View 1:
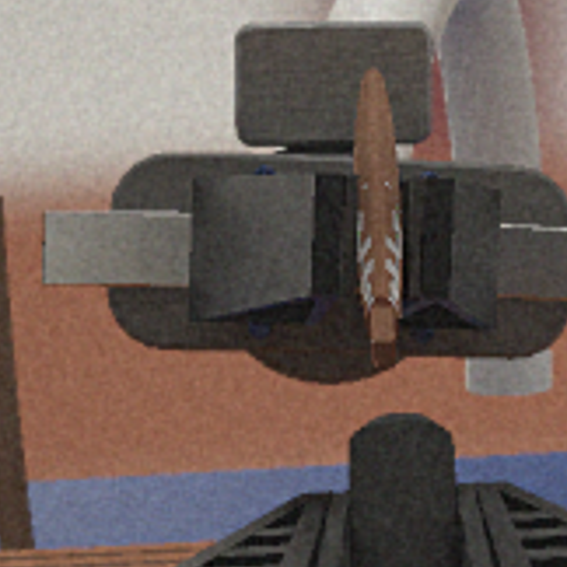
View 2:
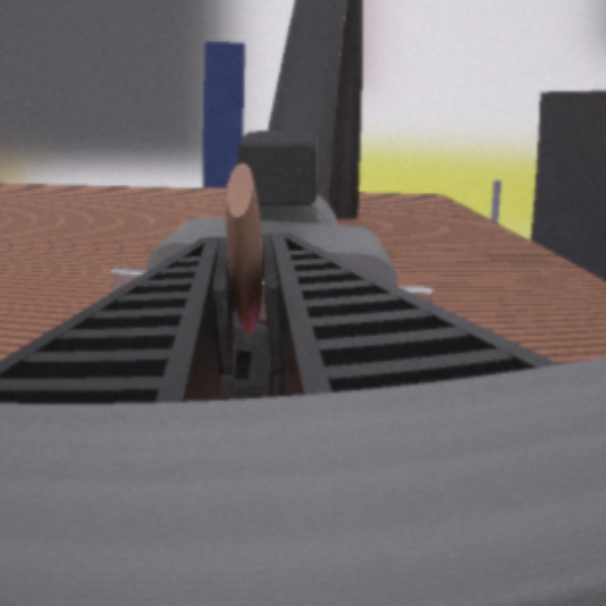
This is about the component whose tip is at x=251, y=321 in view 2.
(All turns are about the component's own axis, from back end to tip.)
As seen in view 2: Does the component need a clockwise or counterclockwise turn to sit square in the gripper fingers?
counterclockwise
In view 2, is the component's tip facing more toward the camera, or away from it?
away
